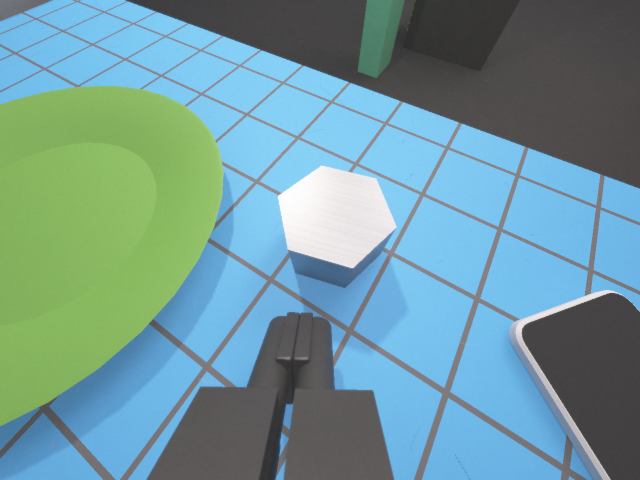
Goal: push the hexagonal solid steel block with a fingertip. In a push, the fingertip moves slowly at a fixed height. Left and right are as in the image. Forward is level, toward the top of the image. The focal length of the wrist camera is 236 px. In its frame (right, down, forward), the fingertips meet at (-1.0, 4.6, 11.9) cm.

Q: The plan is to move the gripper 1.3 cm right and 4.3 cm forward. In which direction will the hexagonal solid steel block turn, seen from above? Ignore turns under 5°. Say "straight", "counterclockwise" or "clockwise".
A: straight

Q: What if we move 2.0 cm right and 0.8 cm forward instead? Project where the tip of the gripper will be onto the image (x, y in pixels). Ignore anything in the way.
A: (340, 314)
